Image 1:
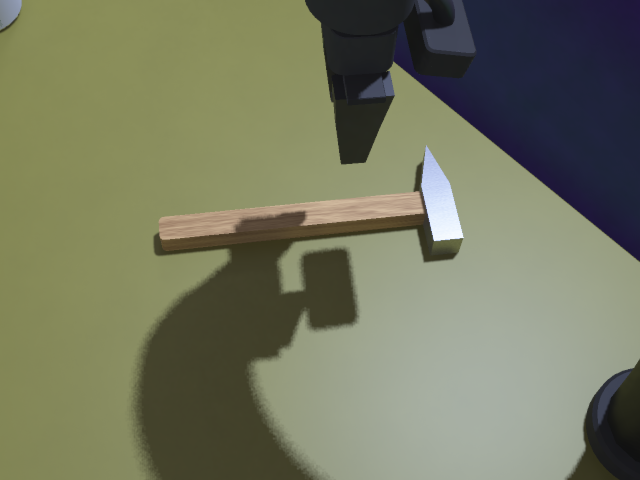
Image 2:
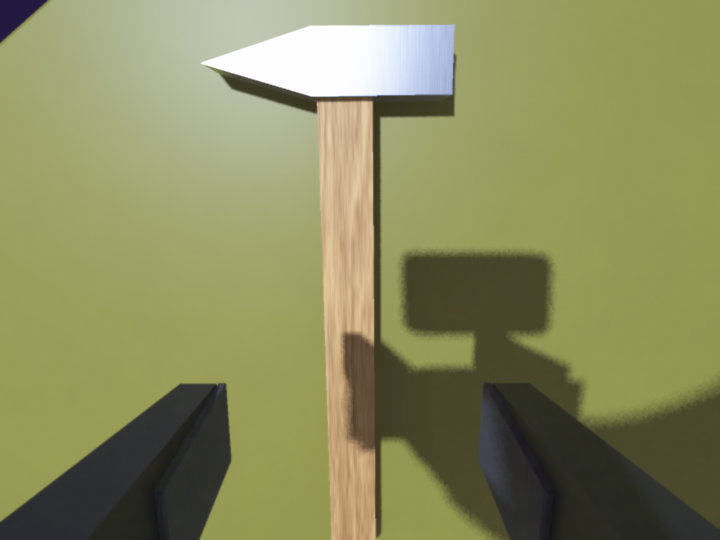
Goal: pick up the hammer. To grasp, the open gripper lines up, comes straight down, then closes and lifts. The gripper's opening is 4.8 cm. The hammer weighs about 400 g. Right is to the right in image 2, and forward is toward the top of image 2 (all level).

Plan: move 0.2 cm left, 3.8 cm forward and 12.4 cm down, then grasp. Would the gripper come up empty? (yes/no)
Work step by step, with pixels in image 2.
Open fingertips: (293, 183) and (405, 183)
Their height above the table: 1.1 cm
Way in: clear.
The fingers overlap it by 0.7 cm from their tips.
Width at the pads: 2.1 cm
Once gripped, the pads press on it head-on.
Weight: about 400 g
Center of mass: (352, 109), 3.0 cm horizontally from the middle of where it's gripped
The pads can hold that.
Answer: no
